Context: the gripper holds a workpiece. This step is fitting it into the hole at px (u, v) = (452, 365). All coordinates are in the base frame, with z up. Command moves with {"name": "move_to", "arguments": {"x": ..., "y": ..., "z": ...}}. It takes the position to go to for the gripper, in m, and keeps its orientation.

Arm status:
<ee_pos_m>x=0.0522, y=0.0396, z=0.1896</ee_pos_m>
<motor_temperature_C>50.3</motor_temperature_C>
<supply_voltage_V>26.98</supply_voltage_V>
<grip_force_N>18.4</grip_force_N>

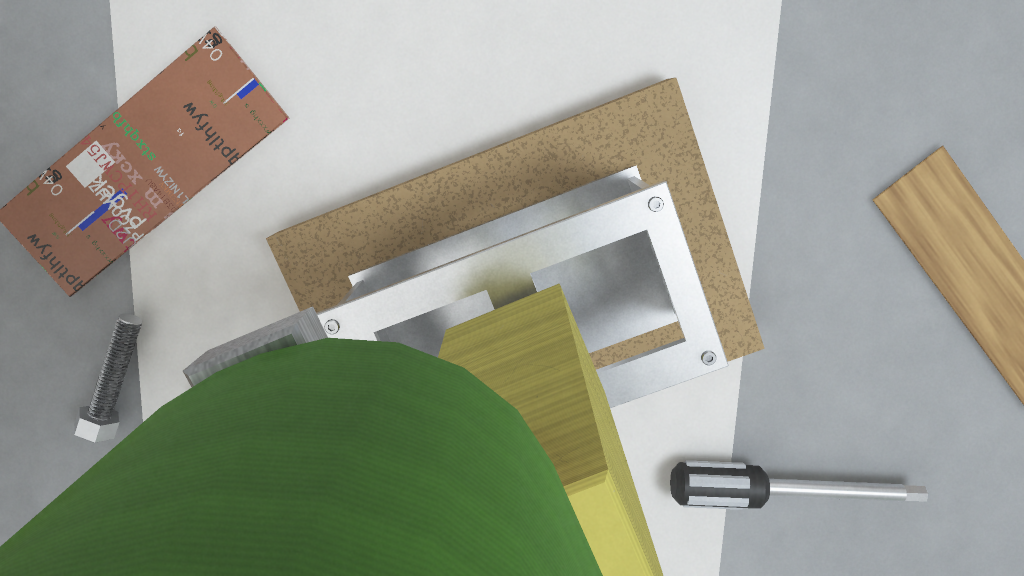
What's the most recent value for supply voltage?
26.98 V
